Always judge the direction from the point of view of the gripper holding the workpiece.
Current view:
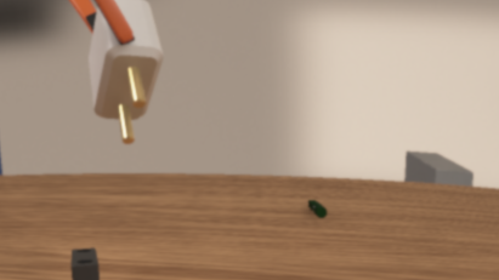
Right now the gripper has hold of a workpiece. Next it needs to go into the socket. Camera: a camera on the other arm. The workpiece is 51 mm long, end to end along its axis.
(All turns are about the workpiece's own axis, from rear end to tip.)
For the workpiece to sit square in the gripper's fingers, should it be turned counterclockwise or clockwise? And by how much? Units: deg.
14 degrees clockwise
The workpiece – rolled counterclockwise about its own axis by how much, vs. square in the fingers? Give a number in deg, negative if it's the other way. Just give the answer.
14
